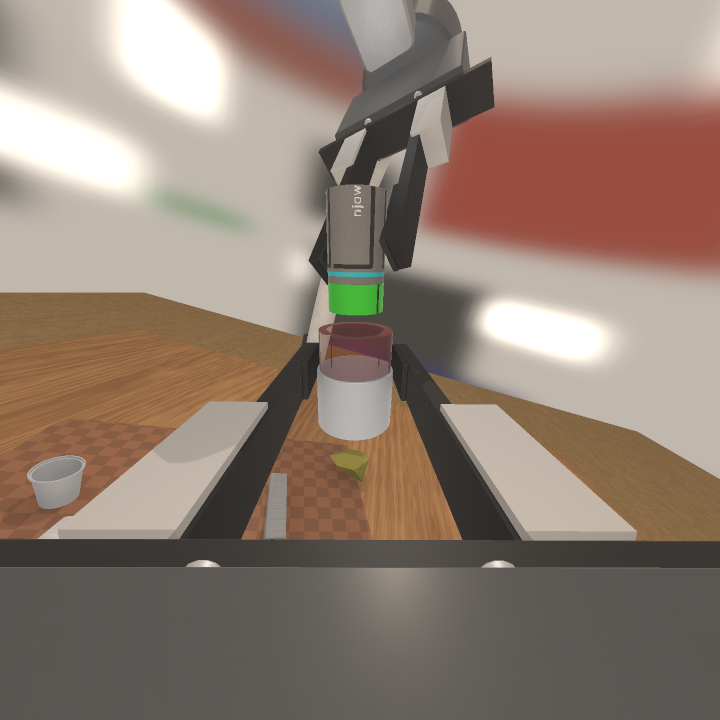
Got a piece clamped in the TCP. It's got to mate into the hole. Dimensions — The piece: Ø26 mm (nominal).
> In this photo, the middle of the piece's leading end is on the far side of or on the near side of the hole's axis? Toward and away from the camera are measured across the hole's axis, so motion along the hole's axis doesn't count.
Near side
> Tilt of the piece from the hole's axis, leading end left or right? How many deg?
0°
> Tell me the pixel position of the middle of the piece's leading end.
(355, 310)
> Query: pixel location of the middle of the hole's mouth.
(355, 329)
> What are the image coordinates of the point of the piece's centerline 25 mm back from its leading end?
(356, 255)
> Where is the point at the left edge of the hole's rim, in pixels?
(330, 328)
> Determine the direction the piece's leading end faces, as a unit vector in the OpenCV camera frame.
[-0.01, 0.94, 0.35]
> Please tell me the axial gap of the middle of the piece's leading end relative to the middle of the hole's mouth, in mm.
11.1
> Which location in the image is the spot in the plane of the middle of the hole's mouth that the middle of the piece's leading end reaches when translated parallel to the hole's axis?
(355, 333)
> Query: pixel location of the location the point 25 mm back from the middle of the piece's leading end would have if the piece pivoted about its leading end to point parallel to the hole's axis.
(356, 255)
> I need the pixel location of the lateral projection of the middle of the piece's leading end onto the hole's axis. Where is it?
(356, 308)
